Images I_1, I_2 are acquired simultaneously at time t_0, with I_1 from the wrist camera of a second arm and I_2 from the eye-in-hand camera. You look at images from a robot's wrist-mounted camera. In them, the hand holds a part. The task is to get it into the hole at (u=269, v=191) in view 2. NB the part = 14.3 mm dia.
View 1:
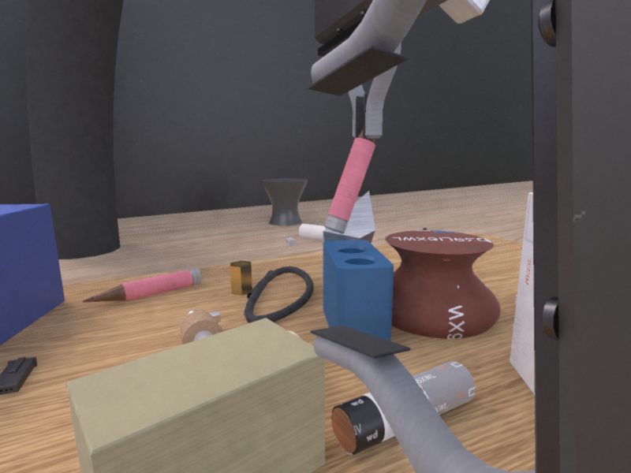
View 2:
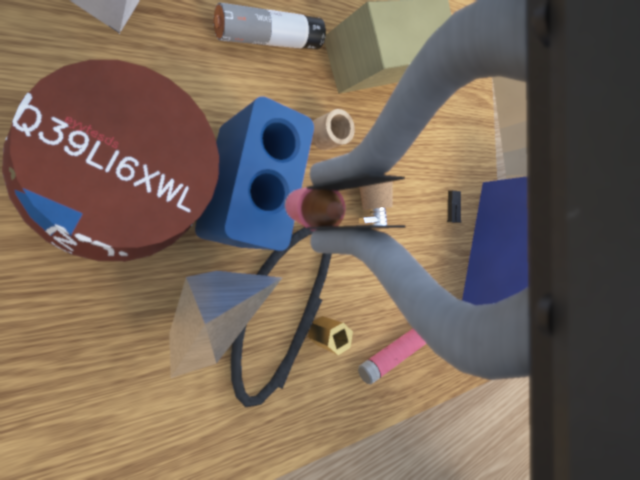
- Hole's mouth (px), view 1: x=351, y=249
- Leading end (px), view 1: x=333, y=230
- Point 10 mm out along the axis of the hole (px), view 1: x=351, y=234
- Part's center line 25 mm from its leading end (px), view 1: x=346, y=195
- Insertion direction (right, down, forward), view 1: [0.01, 0.98, 0.22]
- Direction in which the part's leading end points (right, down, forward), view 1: [-0.34, 0.94, -0.02]
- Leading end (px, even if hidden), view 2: x=300, y=205
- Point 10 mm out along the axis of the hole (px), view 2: x=279, y=189
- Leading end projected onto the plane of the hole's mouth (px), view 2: x=287, y=206
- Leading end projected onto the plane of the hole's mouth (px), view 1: x=333, y=248
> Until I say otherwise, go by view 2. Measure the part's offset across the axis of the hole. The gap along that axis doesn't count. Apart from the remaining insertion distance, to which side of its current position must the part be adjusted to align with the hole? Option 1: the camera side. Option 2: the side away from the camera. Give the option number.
1
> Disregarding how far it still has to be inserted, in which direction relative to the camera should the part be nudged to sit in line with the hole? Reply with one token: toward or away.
toward
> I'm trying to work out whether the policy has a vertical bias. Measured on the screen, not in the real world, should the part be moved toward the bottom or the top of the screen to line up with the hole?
Top
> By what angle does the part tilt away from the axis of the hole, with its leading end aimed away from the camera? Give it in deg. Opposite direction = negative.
24
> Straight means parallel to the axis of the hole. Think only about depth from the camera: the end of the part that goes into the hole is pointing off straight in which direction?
Away from the camera
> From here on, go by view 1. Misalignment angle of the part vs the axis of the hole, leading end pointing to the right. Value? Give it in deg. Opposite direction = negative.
-19
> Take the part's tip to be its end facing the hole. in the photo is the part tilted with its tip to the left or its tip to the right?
left
